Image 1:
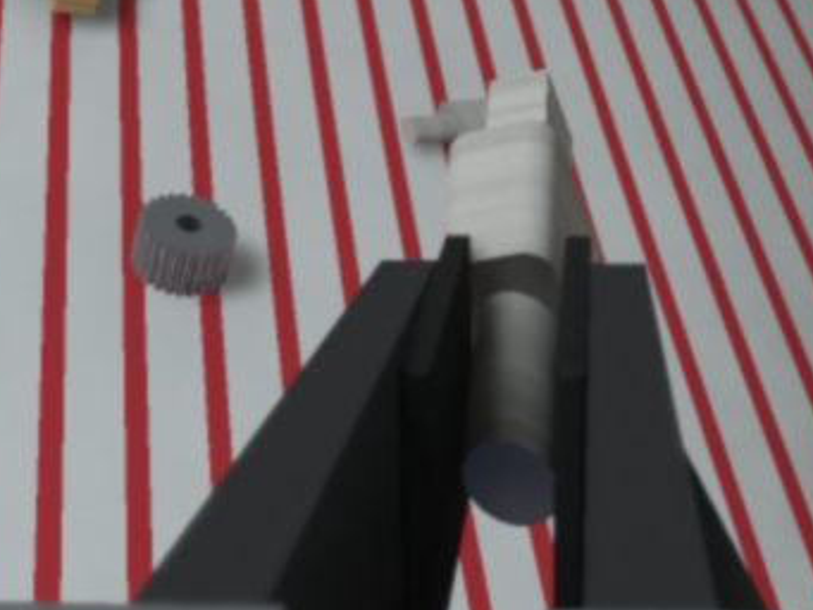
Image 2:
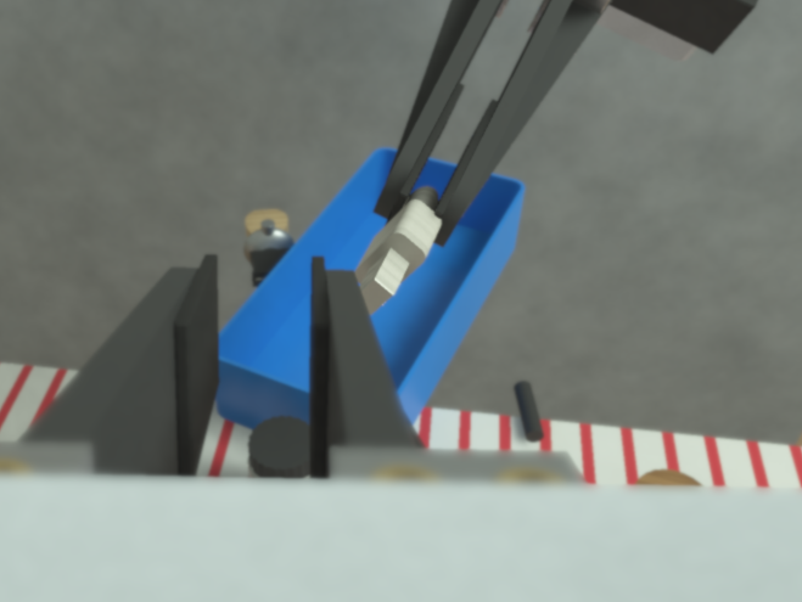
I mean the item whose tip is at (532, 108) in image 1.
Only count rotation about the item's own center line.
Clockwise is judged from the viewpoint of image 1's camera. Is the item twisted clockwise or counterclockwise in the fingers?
counterclockwise
